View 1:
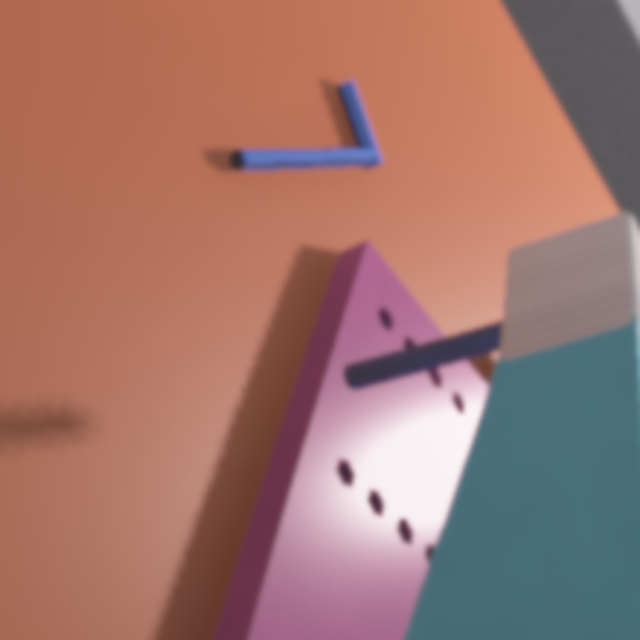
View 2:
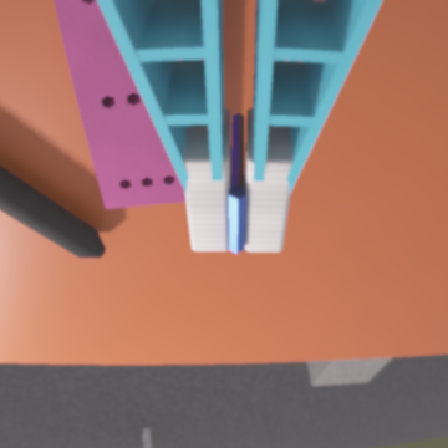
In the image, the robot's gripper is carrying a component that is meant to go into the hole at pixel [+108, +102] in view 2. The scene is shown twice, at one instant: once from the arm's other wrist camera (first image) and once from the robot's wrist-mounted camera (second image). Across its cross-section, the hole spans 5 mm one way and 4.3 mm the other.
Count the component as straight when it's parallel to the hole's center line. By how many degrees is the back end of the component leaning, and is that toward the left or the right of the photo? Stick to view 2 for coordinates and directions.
6.7°, toward the left.
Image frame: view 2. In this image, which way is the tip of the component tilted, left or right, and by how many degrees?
Right, 6.7 degrees
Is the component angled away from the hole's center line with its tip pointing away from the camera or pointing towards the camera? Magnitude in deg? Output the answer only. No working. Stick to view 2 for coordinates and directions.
3.0 degrees towards
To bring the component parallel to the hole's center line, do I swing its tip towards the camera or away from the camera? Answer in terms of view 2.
Away
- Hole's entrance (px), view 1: (433, 557)
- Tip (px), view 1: (348, 378)
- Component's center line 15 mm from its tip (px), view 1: (433, 354)
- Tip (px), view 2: (238, 117)
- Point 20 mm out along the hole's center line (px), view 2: (102, 136)
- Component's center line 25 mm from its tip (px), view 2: (238, 170)
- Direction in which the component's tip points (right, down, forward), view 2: [0.02, -0.86, 0.50]
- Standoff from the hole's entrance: 1.24 cm
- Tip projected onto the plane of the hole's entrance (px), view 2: (234, 98)
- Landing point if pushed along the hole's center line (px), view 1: (289, 398)
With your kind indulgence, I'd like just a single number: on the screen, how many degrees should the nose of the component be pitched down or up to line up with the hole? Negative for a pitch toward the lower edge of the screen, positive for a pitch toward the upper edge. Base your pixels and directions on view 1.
-3.2°
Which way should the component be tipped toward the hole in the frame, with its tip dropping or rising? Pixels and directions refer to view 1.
dropping
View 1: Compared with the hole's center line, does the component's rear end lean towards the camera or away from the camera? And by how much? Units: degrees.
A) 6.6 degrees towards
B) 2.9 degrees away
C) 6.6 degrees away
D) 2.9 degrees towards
C
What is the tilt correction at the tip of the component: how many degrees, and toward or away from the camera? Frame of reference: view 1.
6.6° away from the camera
